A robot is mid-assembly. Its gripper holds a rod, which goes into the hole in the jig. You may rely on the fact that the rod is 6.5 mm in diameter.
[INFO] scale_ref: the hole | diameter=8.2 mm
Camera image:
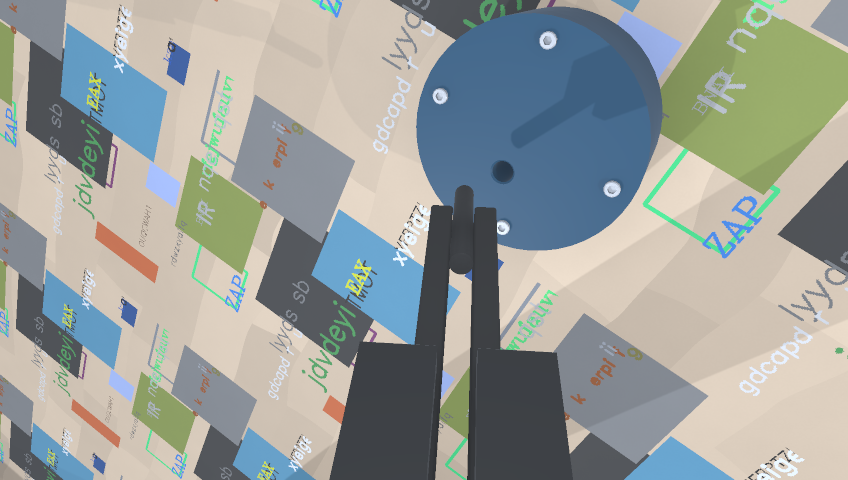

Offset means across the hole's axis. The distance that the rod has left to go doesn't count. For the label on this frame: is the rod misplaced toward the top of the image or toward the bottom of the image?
Bottom
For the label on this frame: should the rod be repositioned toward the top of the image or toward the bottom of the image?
Top
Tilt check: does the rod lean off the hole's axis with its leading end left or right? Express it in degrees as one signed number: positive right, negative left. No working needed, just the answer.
-20.4
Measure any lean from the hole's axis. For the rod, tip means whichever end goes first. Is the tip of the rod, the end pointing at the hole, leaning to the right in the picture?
No
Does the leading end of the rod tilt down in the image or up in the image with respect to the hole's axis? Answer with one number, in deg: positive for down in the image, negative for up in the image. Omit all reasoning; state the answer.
-0.4
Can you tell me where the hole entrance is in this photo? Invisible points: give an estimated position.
(502, 172)
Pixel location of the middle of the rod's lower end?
(464, 193)
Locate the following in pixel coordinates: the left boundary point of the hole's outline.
(491, 170)
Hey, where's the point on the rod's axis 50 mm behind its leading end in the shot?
(461, 257)
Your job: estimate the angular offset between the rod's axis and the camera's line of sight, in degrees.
20.2°
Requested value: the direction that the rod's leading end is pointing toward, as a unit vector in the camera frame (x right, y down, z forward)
[0.07, -0.42, 0.91]
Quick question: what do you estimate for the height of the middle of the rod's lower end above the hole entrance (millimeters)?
23.0 mm
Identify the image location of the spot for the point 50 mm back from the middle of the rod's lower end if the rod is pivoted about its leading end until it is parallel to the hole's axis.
(399, 249)
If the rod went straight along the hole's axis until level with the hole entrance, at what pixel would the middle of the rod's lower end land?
(486, 175)
